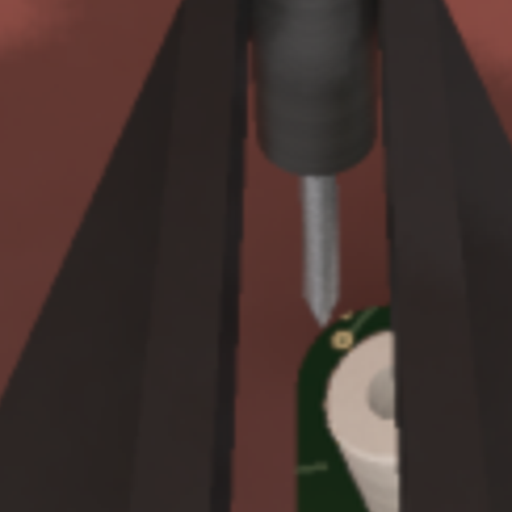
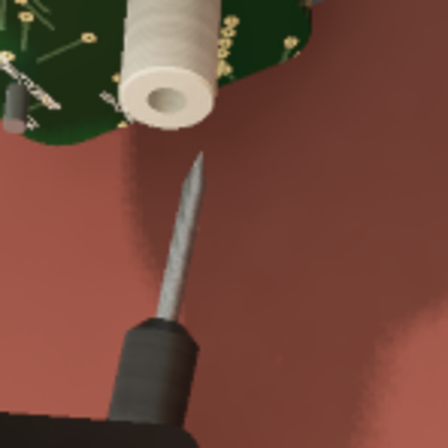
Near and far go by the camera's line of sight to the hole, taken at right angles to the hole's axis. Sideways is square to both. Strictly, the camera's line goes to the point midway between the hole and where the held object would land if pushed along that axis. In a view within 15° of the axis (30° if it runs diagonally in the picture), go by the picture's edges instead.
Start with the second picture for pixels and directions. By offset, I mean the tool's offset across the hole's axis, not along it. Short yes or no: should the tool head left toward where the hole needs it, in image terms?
Yes

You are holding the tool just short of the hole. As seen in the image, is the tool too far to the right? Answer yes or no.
Yes

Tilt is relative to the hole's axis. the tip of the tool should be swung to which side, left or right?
left

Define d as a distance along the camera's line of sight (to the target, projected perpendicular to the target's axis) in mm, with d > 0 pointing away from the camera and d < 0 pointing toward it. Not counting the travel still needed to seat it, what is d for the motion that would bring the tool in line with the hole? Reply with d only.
0.8

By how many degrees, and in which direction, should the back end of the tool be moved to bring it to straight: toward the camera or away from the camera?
11°, toward the camera

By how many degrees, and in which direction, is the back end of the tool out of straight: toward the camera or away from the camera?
11°, away from the camera
